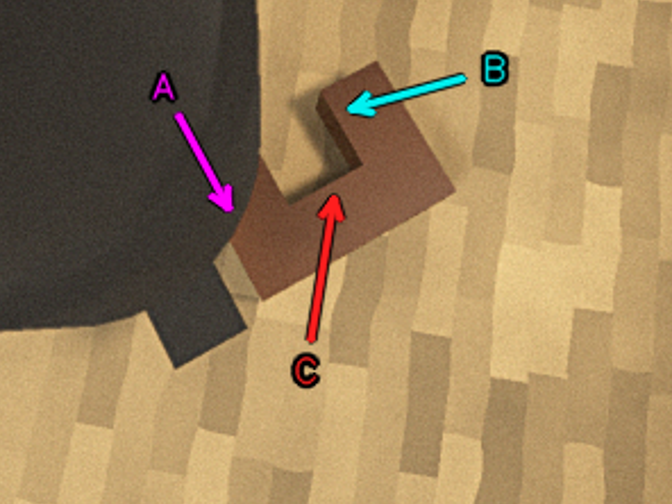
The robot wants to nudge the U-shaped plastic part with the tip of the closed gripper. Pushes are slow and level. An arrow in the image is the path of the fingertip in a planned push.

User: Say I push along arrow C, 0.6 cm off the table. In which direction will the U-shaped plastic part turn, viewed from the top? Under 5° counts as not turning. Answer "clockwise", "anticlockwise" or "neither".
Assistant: neither
